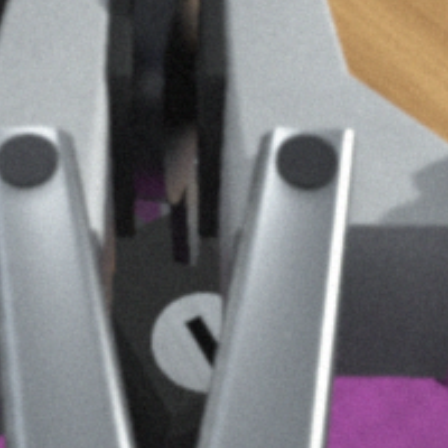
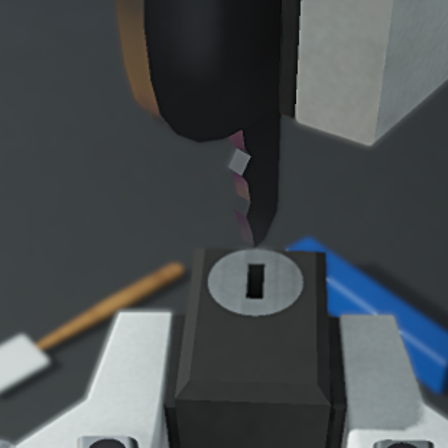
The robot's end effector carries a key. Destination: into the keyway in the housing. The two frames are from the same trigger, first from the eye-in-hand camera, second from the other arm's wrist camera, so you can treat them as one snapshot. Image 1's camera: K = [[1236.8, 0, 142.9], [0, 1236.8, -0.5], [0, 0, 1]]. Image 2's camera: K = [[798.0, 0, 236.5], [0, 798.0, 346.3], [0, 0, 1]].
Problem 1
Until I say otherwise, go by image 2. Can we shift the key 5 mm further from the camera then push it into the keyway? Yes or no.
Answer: No. Tilt the key's tail end 5.7° further from the camera, pivoting on its tip. Turn it 39.0° anticlockwise, as seen from its tail end. Then make that move, and slide it straight in.

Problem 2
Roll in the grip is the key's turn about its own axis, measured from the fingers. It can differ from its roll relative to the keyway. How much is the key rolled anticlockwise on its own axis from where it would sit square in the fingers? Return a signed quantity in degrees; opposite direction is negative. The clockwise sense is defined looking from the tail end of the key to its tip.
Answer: -10.9
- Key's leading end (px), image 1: [188, 257]
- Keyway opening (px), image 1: [205, 341]
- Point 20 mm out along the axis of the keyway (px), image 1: [210, 243]
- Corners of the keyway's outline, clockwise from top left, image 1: [183, 322], [200, 314], [228, 360], [211, 368]
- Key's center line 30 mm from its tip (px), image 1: [176, 58]
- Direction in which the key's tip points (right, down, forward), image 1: [0.06, 0.75, 0.66]
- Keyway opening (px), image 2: [255, 281]
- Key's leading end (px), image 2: [253, 239]
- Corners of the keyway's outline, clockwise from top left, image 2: [248, 263], [264, 264], [263, 299], [245, 298]
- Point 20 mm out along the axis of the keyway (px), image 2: [256, 148]
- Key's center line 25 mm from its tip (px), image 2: [253, 43]
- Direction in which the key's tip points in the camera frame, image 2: [0.02, 0.58, 0.82]
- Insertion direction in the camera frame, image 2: [0.01, 0.66, 0.75]
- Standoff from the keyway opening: 11 mm
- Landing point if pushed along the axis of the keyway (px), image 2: [253, 306]
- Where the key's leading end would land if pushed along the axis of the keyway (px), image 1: [187, 309]

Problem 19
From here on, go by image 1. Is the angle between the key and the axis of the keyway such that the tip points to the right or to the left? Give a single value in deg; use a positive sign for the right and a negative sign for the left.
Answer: 2.9

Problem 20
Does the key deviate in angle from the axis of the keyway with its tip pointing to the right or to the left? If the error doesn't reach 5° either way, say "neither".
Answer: neither
